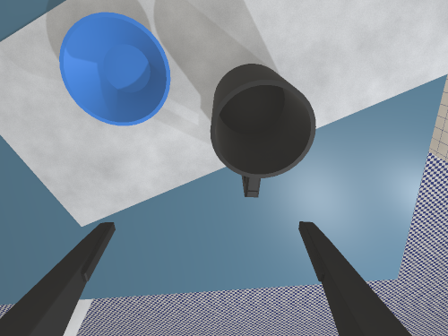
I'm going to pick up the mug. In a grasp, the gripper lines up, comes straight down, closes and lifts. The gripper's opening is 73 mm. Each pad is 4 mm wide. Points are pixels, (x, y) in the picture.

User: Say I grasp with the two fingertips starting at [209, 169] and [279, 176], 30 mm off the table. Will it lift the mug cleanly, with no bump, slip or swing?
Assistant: Yes.
